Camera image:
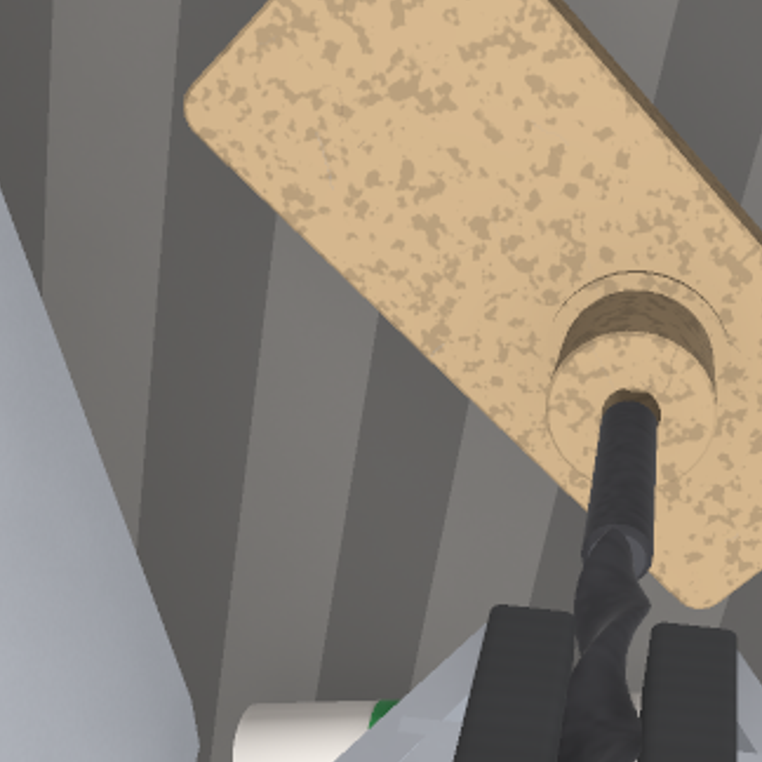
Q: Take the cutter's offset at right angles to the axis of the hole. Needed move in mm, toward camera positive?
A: 0.7 mm
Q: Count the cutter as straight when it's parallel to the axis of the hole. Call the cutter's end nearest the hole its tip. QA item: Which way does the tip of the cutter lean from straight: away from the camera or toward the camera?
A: The tip leans 2° toward the camera.
